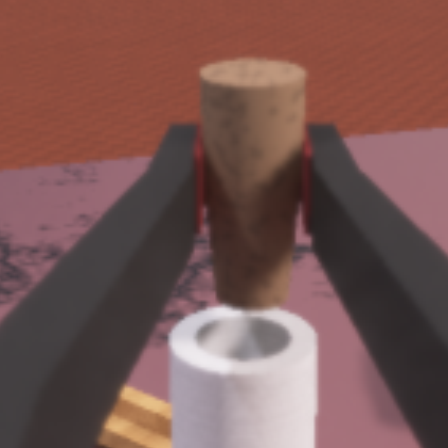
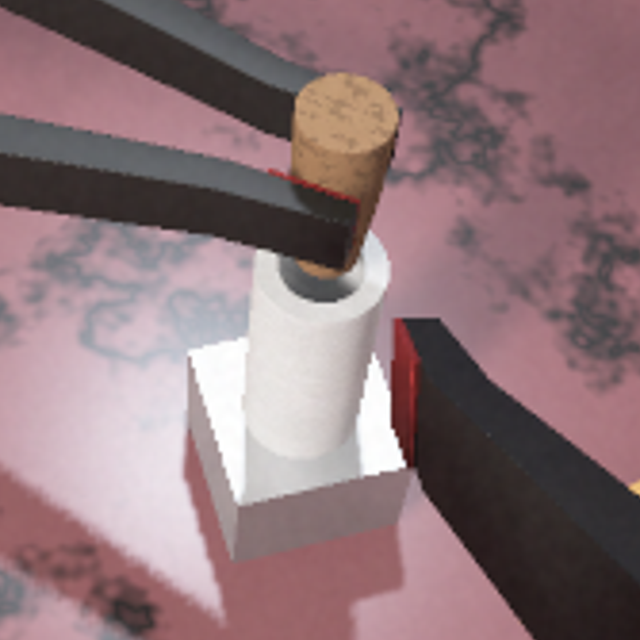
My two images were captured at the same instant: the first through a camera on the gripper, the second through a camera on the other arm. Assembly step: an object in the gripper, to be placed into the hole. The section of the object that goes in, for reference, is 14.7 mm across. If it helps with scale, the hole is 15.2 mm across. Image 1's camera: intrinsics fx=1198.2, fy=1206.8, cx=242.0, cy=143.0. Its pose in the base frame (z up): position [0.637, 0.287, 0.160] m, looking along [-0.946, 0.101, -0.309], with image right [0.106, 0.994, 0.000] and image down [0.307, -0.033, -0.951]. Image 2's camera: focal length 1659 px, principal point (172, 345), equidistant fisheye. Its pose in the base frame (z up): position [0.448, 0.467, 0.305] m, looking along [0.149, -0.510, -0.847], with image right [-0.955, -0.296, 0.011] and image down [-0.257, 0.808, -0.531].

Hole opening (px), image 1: (243, 337)
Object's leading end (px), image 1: (252, 295)
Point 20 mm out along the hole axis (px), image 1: (243, 217)
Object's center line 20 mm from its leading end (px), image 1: (252, 173)
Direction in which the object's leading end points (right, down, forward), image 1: [0.00, 0.95, 0.31]
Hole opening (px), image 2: (322, 266)
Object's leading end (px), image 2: (326, 250)
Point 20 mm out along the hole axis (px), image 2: (332, 194)
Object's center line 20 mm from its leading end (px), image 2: (337, 176)
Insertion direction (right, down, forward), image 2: [-0.01, 0.53, 0.85]
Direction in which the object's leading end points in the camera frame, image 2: [-0.01, 0.53, 0.85]
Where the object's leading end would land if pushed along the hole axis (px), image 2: (322, 273)
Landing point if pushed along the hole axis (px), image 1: (251, 335)
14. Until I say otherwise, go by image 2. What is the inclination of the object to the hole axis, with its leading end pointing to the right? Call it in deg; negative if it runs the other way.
0
